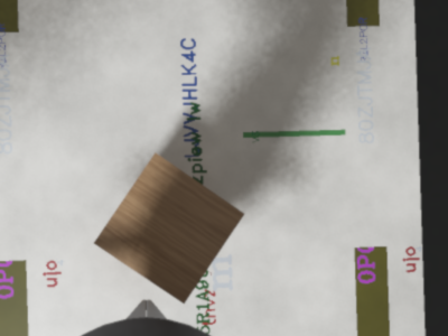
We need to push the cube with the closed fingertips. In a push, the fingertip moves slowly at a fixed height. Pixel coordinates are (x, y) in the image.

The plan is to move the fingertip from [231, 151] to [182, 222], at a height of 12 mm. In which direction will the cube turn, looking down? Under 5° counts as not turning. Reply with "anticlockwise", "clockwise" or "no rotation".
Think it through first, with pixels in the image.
In the image, it goes mostly down.
The center of mass is at [165, 222].
The push's line passes right of the center of mass.
Pushing down, right of the center of mass, turns it clockwise.
Answer: clockwise
